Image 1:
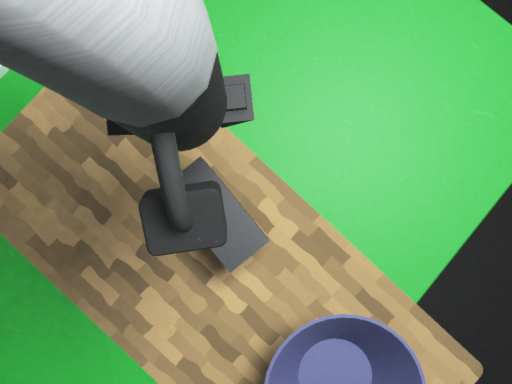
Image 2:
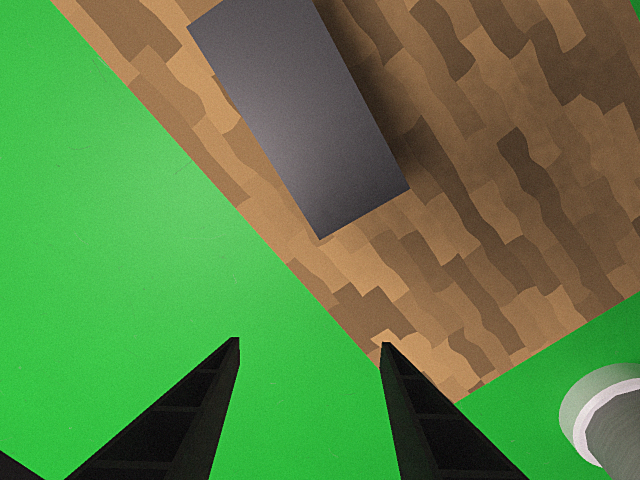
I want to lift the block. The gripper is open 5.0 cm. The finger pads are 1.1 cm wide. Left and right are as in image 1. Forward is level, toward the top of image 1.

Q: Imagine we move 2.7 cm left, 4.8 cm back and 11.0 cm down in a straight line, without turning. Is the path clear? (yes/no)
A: no
